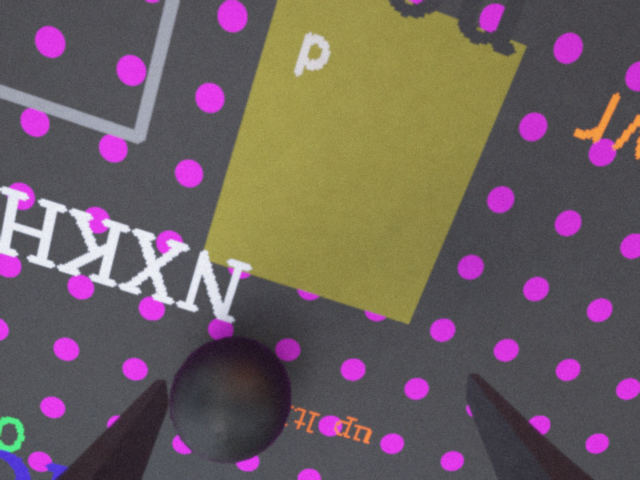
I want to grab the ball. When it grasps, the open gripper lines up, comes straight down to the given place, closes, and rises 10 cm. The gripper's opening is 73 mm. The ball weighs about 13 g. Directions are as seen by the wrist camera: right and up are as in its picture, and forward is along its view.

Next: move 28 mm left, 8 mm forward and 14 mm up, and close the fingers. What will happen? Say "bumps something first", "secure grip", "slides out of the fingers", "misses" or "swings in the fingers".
misses
